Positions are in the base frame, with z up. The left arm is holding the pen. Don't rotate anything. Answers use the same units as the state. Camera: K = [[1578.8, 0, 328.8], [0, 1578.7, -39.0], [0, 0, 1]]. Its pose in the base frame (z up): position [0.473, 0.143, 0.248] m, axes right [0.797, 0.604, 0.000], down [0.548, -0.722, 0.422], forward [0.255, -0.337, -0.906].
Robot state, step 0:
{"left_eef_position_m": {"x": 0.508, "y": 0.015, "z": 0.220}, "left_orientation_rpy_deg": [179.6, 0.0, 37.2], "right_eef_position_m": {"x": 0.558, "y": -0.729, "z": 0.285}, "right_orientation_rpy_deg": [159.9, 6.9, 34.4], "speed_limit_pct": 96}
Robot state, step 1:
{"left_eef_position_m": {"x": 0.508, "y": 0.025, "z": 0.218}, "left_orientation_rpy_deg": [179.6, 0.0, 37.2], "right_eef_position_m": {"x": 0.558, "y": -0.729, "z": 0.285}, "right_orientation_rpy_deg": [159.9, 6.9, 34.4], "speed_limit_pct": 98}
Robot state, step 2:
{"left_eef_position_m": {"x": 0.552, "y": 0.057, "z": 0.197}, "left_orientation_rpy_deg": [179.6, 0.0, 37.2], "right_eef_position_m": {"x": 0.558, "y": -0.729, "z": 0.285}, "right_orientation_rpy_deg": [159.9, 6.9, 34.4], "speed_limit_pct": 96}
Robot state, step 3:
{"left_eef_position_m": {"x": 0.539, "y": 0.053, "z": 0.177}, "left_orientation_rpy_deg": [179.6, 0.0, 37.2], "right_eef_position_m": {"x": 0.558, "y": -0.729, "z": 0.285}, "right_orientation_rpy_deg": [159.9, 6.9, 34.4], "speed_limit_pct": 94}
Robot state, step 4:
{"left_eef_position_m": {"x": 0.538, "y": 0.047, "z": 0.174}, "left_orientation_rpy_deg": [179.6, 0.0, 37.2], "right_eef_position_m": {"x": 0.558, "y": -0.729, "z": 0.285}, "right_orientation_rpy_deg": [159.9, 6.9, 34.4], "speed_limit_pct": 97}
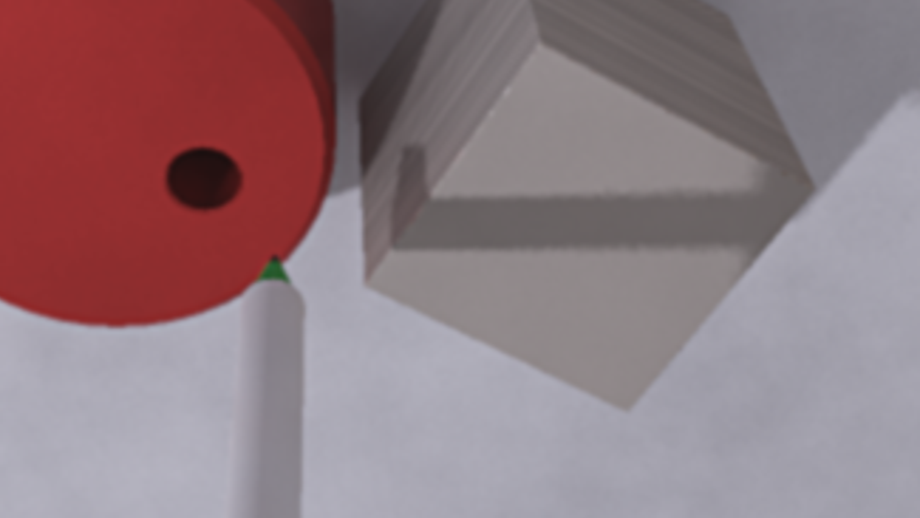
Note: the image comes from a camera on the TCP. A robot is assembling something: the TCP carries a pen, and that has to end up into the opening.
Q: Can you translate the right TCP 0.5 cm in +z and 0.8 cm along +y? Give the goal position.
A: {"x": 0.558, "y": -0.721, "z": 0.290}
